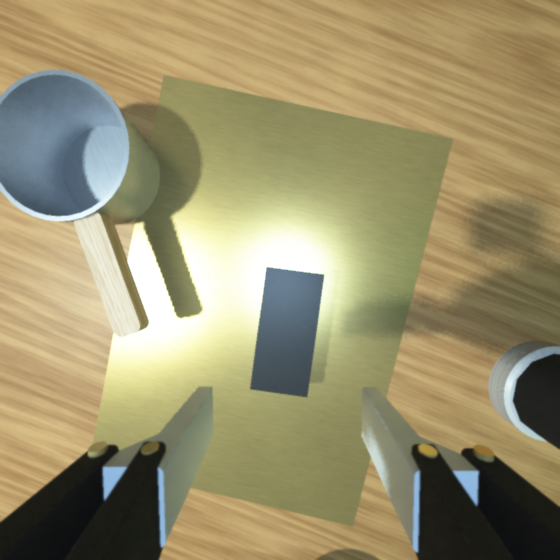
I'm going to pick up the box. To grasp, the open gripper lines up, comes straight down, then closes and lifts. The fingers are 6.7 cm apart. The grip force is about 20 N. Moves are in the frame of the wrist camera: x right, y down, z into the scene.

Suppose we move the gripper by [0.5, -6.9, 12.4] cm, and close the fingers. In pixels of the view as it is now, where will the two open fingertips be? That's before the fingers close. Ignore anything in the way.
[253, 269] and [325, 269]

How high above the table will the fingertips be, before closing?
1.4 cm

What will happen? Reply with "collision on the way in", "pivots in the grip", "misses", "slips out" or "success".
success

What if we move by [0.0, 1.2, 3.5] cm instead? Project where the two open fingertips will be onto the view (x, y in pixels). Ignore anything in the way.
[229, 401] and [343, 401]

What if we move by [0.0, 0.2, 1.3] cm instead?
[219, 402] and [353, 403]

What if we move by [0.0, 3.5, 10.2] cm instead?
[244, 391] and [323, 391]

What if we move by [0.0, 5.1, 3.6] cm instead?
[228, 466] and [342, 467]

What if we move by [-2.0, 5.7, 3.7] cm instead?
[195, 475] and [308, 476]

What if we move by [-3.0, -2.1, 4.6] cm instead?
[185, 341] and [291, 341]

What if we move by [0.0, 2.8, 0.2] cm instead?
[213, 469] and [360, 471]

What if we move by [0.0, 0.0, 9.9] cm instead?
[243, 351] and [324, 351]
